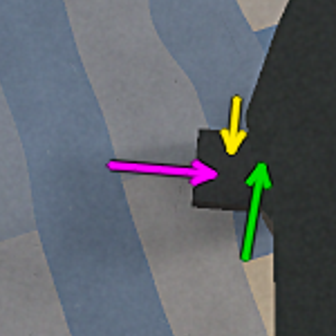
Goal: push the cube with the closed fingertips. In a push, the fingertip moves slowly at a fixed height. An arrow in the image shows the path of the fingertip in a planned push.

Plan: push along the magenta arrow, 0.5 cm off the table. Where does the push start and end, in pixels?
From [111, 165] to [212, 174]

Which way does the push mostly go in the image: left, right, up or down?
right

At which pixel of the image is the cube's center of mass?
[230, 172]

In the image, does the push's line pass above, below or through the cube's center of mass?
Through it

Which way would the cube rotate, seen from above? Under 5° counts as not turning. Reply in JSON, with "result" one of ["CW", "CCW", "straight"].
{"result": "straight"}
